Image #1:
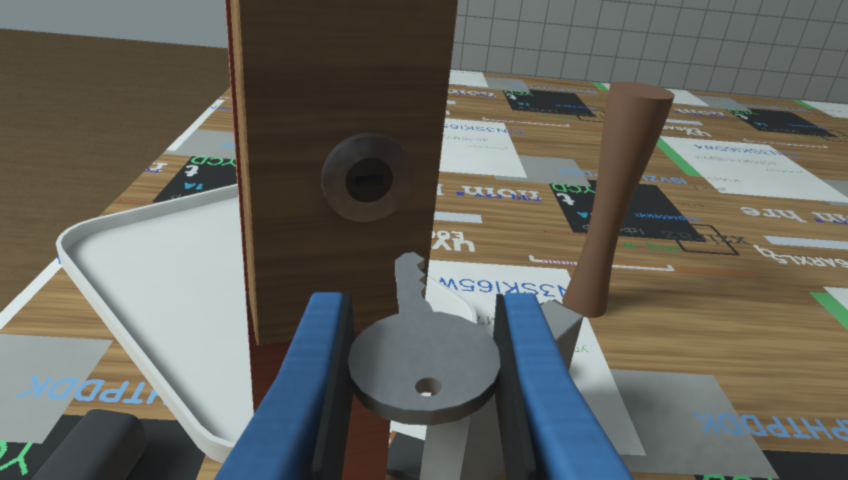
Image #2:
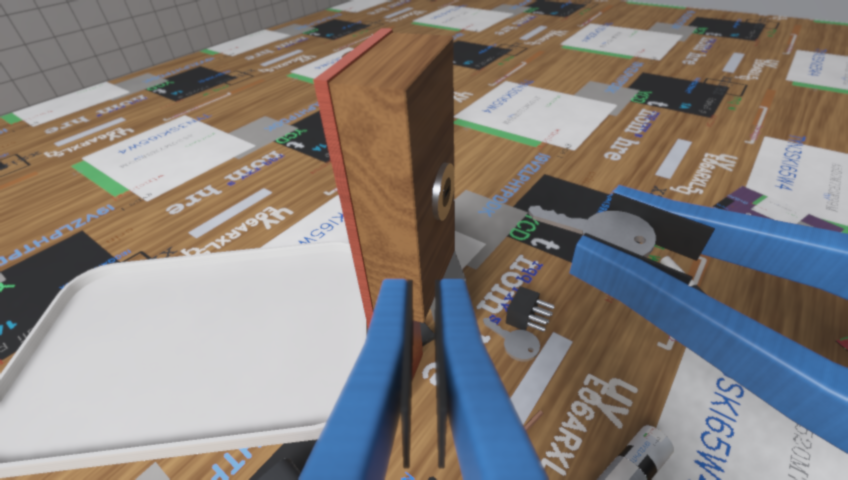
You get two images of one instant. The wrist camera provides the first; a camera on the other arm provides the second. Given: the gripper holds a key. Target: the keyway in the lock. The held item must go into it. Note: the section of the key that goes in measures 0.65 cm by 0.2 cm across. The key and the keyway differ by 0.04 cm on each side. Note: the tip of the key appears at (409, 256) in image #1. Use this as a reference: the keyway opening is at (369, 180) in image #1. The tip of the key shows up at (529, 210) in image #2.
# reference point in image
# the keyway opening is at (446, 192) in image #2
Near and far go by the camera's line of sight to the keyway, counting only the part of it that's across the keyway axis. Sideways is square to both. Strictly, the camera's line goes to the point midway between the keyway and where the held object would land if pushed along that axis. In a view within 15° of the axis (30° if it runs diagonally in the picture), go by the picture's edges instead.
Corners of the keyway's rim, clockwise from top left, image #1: (355, 176), (383, 174), (382, 184), (355, 186)
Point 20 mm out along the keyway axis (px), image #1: (391, 215)
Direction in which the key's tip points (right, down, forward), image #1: [-0.09, -0.48, 0.87]
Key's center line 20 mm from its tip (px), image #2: (579, 224)
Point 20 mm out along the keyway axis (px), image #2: (494, 199)
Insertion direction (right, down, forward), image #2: [-0.94, -0.18, 0.28]
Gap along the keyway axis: 34 mm
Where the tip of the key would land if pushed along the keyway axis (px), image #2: (446, 197)
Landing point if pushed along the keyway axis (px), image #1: (369, 189)
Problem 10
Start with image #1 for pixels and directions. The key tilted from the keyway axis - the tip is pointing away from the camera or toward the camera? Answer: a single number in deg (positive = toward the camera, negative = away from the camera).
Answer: -8
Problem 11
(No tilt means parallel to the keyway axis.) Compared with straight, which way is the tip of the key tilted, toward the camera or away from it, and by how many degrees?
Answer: Away from the camera, 8°
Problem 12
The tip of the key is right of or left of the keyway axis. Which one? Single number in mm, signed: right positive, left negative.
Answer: -1
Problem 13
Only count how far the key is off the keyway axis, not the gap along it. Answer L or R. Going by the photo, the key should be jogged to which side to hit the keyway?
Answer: R
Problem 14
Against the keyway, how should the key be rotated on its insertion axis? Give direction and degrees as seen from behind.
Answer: Clockwise 6°
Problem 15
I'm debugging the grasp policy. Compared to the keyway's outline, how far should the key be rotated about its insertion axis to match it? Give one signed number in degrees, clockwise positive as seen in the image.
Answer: 6°
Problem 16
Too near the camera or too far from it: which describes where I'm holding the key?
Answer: Too far from it.
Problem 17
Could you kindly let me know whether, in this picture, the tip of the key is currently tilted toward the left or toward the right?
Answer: The tip is tilted toward the right.
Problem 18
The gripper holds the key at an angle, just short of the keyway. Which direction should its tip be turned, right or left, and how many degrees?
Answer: Left, 11 degrees
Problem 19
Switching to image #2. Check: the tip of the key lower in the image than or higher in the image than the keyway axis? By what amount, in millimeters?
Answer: Lower, 2 mm
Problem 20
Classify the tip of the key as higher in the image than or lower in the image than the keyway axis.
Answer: Lower
